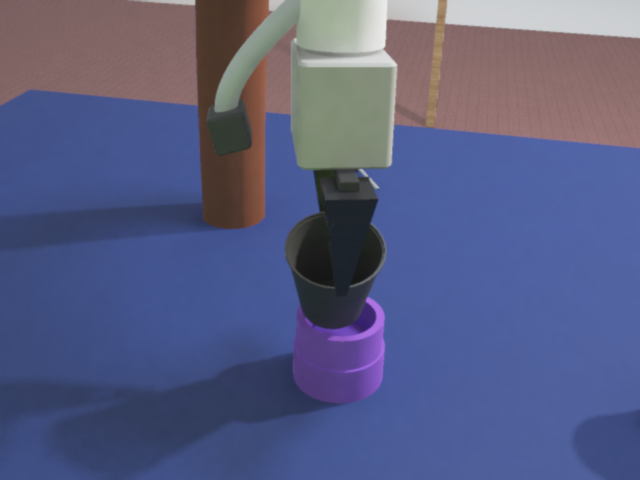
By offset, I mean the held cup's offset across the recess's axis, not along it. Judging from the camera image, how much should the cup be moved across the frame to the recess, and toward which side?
7 mm toward the right

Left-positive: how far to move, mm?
-7 mm

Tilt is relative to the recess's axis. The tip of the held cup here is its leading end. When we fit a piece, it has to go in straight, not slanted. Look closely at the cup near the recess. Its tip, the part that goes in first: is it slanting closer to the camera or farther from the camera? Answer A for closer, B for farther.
B

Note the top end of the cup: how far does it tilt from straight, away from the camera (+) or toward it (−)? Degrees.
-20°
